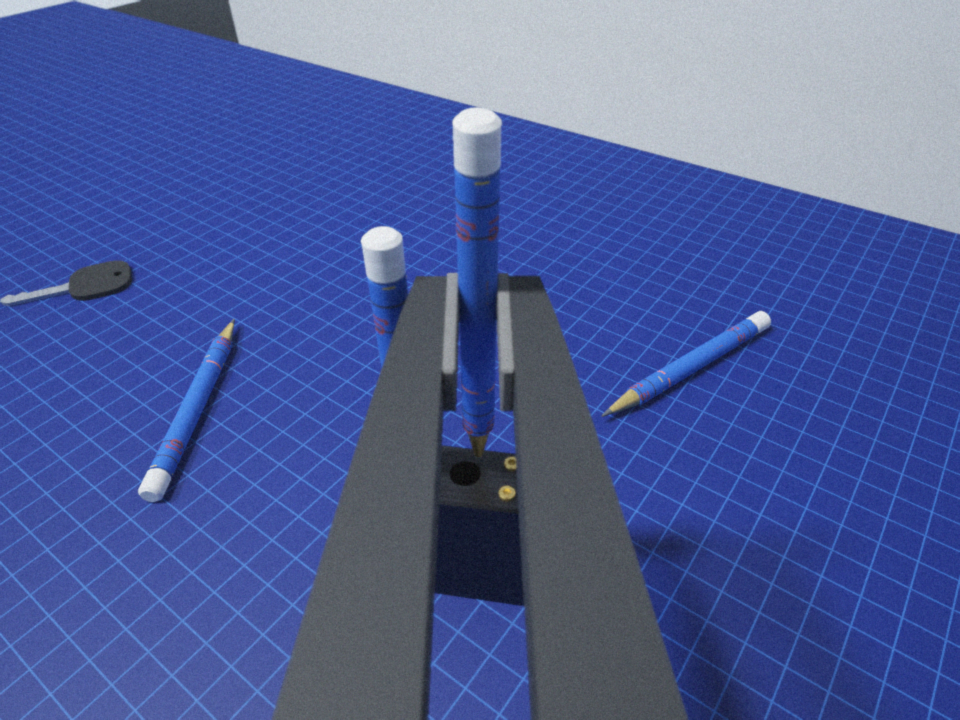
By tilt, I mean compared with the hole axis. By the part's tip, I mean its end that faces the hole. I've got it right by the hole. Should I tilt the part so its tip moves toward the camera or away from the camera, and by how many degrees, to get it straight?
Tip toward the camera, 4.0°
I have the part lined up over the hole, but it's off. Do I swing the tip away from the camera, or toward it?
Toward the camera.
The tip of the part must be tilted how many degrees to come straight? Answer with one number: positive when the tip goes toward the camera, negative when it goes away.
+4.0°
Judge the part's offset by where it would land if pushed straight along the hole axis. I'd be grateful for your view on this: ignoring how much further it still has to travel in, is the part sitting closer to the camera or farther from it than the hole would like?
farther
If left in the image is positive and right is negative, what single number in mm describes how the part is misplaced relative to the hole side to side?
-3.7 mm
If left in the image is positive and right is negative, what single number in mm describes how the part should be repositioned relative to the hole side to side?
+3.7 mm
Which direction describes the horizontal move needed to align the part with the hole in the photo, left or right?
Left
